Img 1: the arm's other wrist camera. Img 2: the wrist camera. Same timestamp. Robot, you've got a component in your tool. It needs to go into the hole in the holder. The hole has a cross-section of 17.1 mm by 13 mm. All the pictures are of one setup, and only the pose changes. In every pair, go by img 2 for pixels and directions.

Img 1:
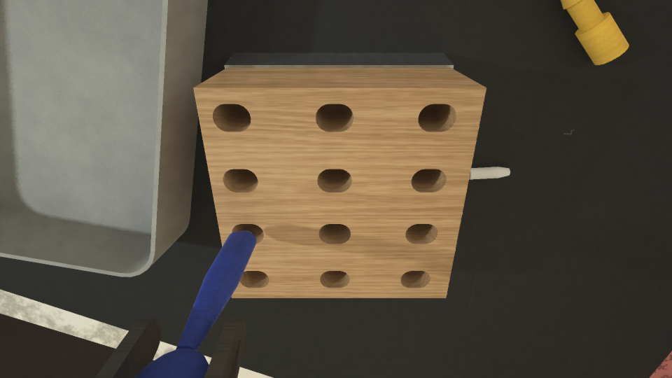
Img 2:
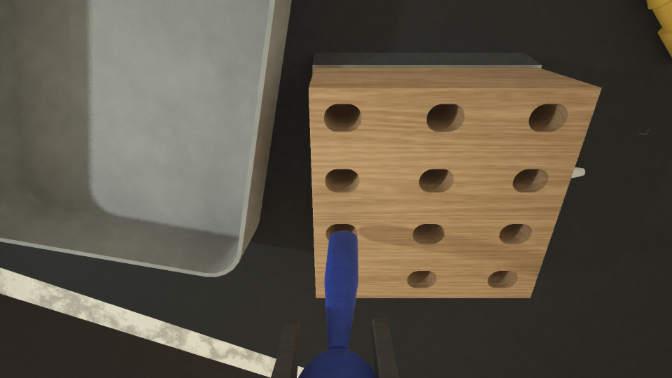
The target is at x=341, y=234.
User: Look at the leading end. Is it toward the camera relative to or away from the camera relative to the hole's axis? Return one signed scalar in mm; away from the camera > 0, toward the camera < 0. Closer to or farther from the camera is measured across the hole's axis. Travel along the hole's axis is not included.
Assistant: -4.7
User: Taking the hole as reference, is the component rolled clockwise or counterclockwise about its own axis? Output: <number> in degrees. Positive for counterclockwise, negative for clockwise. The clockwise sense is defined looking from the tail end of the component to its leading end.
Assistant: 4.2
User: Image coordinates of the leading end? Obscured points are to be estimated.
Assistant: x=343, y=235

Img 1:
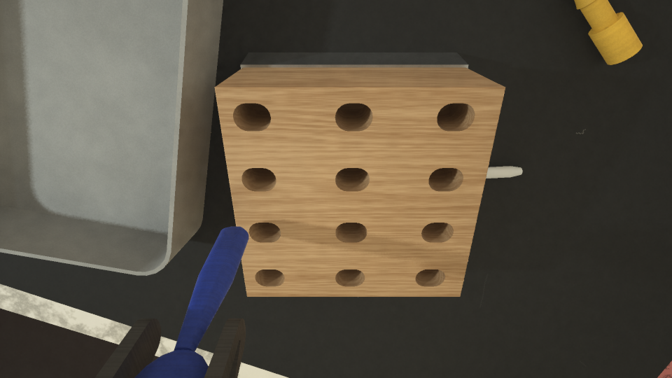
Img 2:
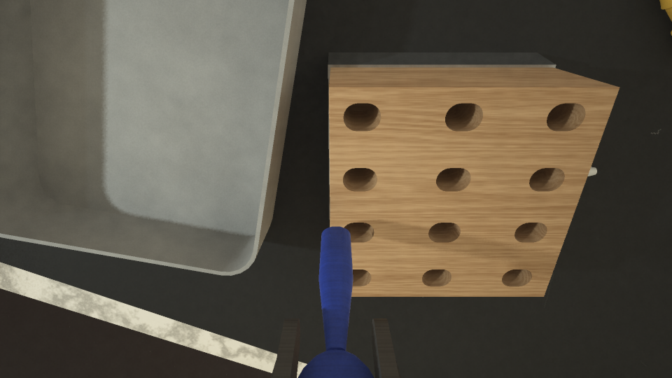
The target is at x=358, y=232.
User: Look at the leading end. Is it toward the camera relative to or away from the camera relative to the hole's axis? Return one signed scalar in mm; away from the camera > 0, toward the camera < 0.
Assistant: -8.1
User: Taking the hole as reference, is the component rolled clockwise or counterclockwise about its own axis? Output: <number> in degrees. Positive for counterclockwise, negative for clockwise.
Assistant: 0.0
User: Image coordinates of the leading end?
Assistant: x=336, y=231

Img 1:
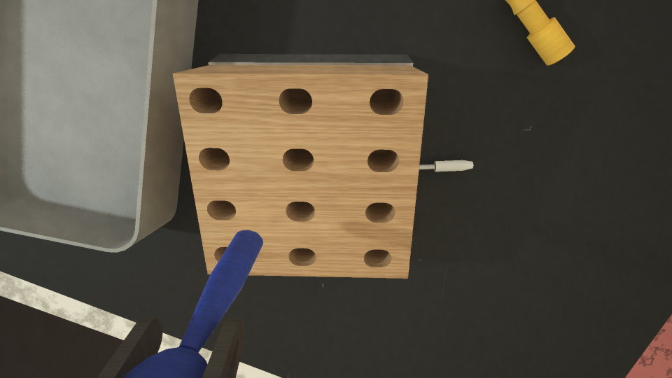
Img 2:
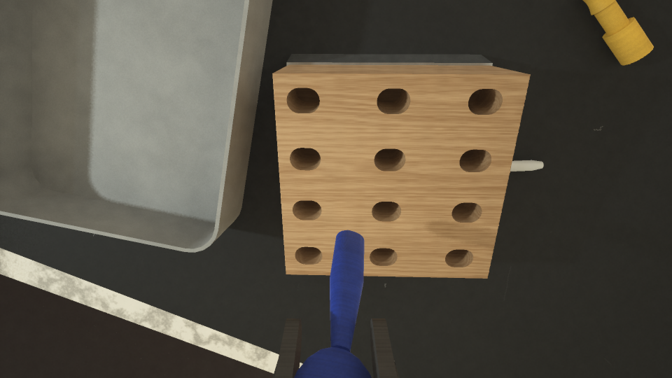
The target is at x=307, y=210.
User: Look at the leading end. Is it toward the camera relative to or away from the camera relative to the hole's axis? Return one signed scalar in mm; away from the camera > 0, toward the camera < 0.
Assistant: -3.8
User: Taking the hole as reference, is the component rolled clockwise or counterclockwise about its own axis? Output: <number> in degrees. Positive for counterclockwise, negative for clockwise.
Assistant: -15.5
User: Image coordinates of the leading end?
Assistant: x=350, y=235

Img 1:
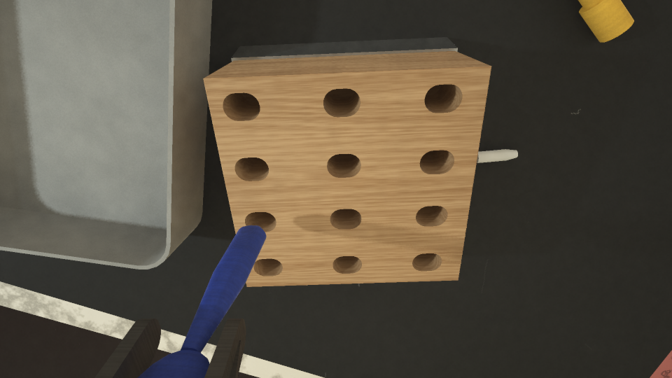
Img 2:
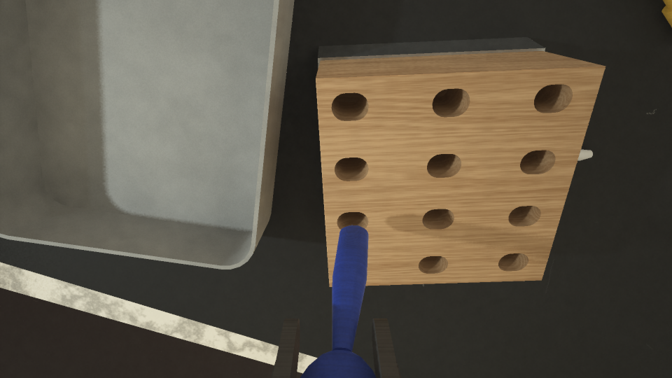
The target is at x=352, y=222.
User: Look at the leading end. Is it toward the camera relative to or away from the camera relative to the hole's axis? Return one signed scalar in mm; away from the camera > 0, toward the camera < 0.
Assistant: -4.8
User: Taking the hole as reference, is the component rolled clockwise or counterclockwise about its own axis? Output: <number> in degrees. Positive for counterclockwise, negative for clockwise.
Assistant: -0.6
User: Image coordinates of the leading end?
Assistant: x=354, y=230

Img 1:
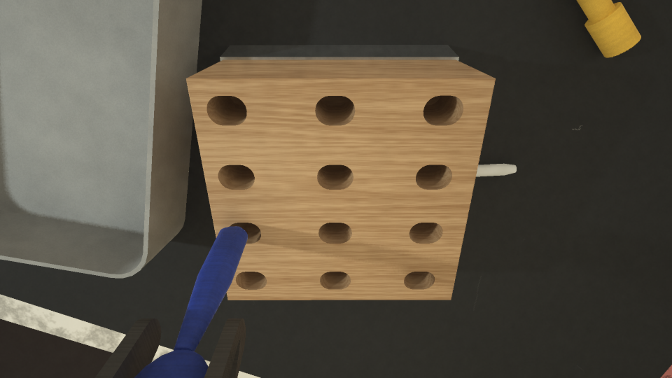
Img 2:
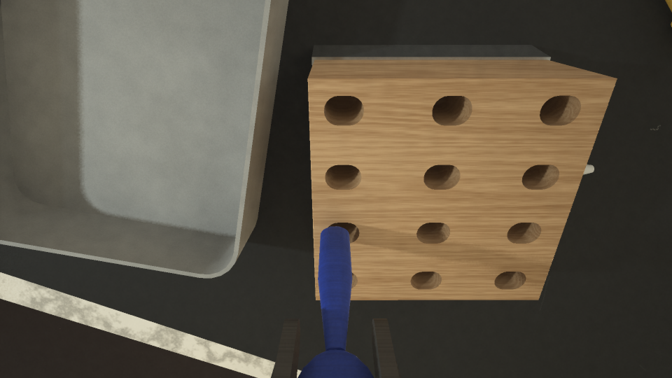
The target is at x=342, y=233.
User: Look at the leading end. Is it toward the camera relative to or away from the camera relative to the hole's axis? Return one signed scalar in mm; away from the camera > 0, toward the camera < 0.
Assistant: -2.4
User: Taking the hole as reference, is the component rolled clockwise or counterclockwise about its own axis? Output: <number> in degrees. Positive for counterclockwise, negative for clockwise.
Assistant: 0.0
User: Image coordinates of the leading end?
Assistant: x=334, y=231

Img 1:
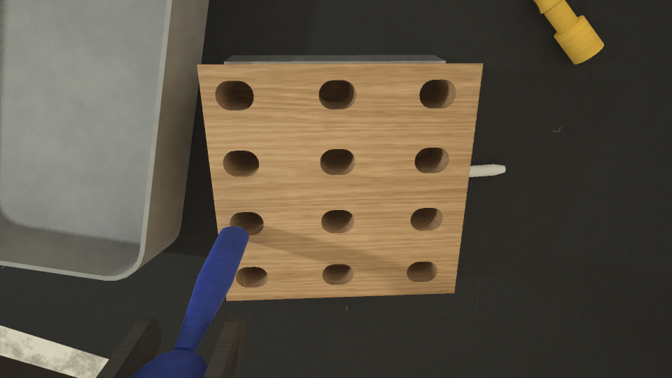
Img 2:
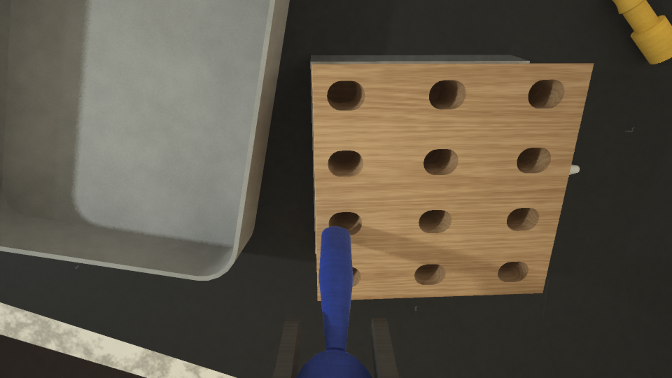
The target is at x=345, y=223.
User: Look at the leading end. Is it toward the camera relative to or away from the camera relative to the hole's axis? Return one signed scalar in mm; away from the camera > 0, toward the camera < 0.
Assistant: 2.1
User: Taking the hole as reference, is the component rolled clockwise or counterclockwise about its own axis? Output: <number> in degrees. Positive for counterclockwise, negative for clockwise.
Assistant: -6.6
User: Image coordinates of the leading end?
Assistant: x=335, y=231
